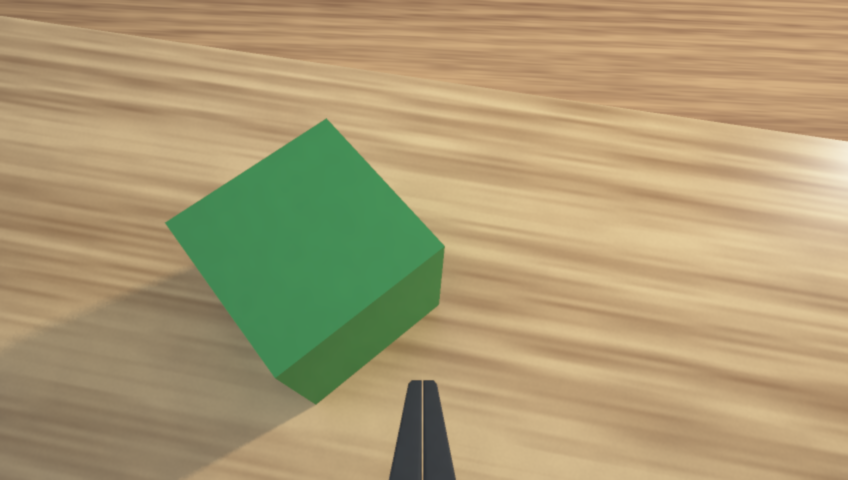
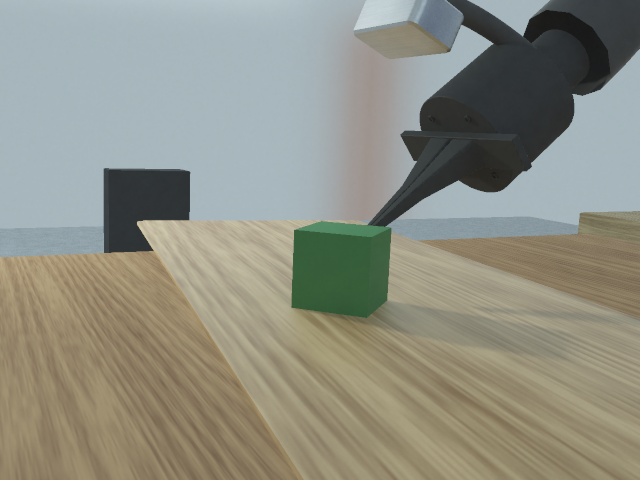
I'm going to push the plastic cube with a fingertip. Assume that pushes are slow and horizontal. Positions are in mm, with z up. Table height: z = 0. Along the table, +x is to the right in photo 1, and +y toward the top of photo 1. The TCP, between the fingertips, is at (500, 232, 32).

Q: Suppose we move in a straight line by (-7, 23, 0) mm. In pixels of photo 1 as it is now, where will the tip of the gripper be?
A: (389, 278)

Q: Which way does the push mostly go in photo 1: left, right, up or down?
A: up

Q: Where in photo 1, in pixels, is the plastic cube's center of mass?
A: (321, 269)

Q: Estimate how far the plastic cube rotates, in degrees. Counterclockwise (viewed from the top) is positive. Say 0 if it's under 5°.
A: 10

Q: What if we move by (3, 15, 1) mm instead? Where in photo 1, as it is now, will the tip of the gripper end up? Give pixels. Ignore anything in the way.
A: (438, 310)

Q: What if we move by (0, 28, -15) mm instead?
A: (422, 280)
